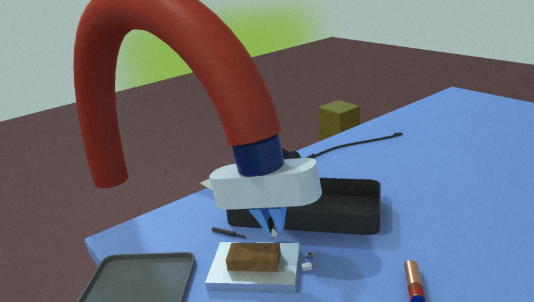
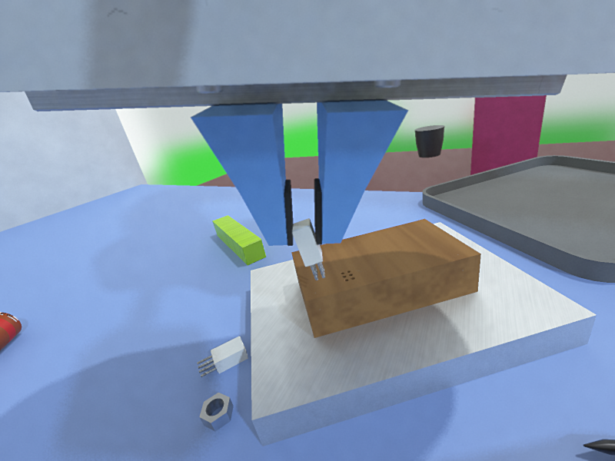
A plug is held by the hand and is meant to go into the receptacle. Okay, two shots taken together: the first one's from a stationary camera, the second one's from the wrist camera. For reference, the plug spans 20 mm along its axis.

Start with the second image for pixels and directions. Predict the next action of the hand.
Tilt the plug's back end 9.3° right and 6.3° towards the camera, pivoting on its tip. Roll it 9.7° counterclockwise, as seen from its back end. Shift the plug 10 mm right and 10 mm away from the camera. Then push it straight in.
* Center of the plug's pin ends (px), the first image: [274, 238]
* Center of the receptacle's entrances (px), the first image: [265, 246]
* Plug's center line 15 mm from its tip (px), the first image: [274, 230]
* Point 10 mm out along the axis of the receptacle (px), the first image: [265, 240]
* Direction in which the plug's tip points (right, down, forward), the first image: [-0.03, 0.83, 0.55]
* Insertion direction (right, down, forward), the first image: [0.09, 0.90, 0.42]
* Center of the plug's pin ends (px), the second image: [320, 275]
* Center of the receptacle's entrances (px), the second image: [347, 275]
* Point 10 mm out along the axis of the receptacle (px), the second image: [344, 253]
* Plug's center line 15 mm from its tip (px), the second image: [305, 237]
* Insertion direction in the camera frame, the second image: [0.18, 0.89, 0.41]
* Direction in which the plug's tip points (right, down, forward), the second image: [0.33, 0.89, 0.30]
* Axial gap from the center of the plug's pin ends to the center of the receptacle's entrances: 9 mm
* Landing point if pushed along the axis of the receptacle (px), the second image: [323, 294]
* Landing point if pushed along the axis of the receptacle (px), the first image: [274, 243]
